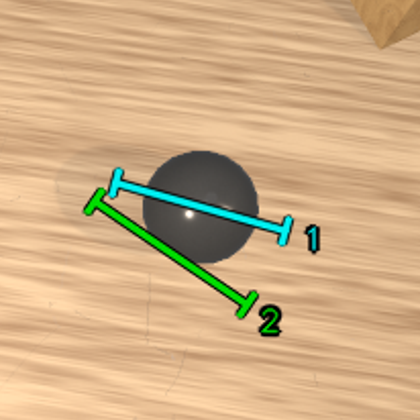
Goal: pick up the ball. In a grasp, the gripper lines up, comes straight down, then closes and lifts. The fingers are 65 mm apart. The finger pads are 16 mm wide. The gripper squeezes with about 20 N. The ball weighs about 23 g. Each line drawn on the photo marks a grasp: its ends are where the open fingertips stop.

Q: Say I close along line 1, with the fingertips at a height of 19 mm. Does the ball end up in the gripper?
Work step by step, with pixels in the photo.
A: Open fingertips: [115, 182] and [285, 230]
Way in: clear.
The fingers overlap it by 23 mm from their tips.
Width at the pads: 41 mm
Once gripped, the pads press on it head-on.
Weight: about 23 g
Center of mass: [199, 207], 1 mm horizontally from the middle of where it's gripped
The pads can hold that.
Answer: Yes
